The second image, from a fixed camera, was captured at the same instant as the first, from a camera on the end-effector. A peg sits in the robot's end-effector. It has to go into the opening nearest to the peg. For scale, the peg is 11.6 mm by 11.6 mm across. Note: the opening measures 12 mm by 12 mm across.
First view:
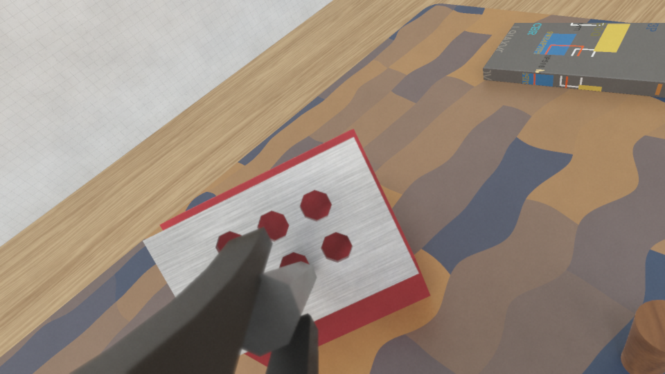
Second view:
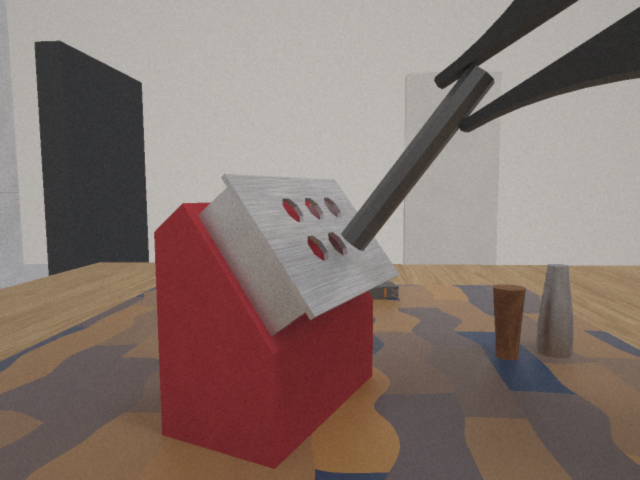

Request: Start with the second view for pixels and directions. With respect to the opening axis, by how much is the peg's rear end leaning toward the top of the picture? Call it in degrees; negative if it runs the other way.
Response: 15
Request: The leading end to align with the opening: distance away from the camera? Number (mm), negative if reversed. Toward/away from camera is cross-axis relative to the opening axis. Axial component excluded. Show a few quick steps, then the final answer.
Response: The second view: leading end at (352, 242), opening at (337, 243)
The first view: leading end at (301, 277), opening at (294, 267)
Let g be the gap along the axis, d the offset away from the second view's camera, and s the offset downward in the second view
s ≈ 3.6 mm
In the second view it looks 5.3 mm out along the axis: 0.92 g + 0.4 d = 5.3
In the first view it looks 3.1 mm out along the axis: 0.37 g - 0.74 d + 0.57 s = 3.1
Solving: g = 5.2 mm, d = 1.2 mm
Answer: -1.2
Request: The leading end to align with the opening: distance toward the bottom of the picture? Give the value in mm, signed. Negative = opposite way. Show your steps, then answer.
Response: Leading end at (352, 242), opening at (337, 243)
Gap along the axis ≈ 5.3 mm
Pushed straight in, it lands at (343, 249)
Its miss has a component of 8.0 px toward the bottom of the picture
Scale that way ≈ 2.24 px/mm
Offset = 8.0 / 2.24 = 3.6 mm
Answer: -3.6
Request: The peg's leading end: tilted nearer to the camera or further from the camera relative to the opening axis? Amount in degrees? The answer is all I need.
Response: Nearer, 12 deg
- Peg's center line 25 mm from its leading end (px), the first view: (295, 282)
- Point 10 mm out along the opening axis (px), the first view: (291, 276)
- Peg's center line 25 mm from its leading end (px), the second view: (387, 197)
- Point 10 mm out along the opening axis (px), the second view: (354, 230)
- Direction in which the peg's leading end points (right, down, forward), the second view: [-0.59, 0.78, 0.20]
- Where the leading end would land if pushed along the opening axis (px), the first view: (302, 272)
